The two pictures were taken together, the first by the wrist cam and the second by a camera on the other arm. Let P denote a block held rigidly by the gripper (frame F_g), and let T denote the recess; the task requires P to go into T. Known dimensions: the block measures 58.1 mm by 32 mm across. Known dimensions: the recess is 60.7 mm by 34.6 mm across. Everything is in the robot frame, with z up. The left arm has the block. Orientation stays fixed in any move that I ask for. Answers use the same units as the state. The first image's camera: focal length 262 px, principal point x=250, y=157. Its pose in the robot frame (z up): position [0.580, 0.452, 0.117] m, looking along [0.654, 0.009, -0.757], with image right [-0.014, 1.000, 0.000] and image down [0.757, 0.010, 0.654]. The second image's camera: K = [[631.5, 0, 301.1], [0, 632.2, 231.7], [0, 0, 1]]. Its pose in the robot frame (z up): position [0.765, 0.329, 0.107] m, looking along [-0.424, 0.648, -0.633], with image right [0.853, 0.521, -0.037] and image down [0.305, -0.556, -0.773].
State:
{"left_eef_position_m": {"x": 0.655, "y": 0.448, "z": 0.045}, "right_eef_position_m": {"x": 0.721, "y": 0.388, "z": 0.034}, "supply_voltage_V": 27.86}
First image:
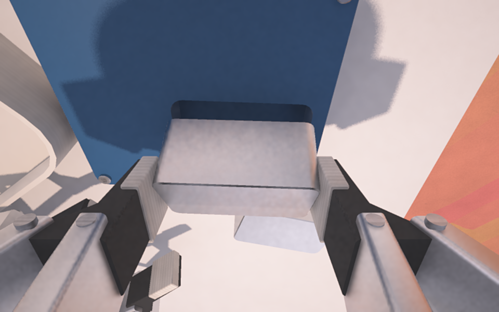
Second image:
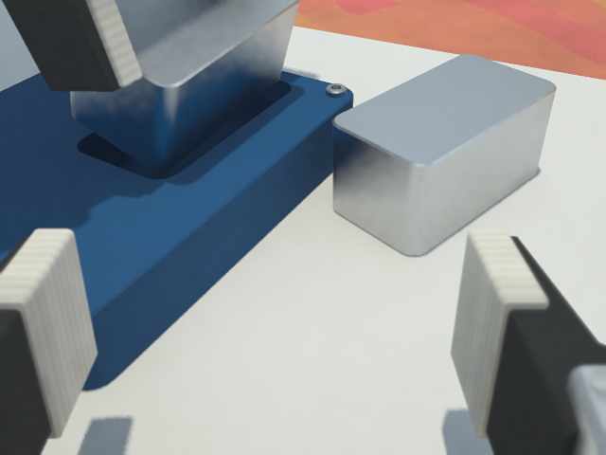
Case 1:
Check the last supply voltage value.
27.86 V
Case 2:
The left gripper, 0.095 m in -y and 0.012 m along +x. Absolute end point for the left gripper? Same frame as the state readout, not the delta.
{"x": 0.667, "y": 0.353, "z": 0.045}
